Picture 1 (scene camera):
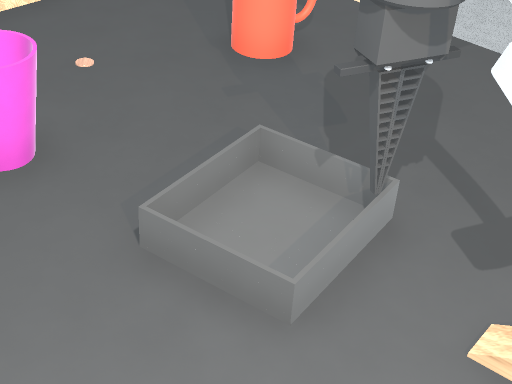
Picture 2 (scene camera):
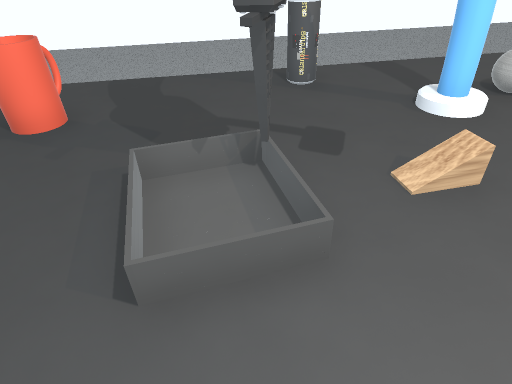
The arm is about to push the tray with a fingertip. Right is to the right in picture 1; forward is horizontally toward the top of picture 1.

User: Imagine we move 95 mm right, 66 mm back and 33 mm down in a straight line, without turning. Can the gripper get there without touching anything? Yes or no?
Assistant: No
